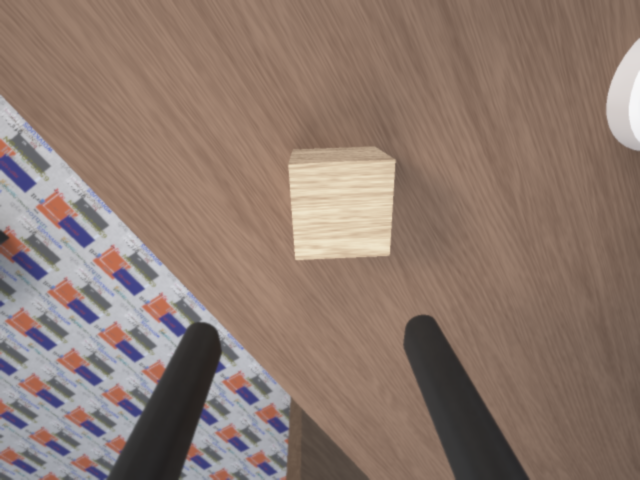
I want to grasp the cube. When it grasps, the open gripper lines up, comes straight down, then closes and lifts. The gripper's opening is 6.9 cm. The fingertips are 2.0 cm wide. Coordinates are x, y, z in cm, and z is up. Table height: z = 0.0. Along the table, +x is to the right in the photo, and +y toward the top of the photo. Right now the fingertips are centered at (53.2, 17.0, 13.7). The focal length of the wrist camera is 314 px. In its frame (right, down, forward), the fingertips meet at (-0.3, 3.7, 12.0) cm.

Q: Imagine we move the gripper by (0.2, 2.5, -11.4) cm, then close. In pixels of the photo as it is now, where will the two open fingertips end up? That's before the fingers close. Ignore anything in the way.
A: (261, 195) and (362, 193)

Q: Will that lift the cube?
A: No.
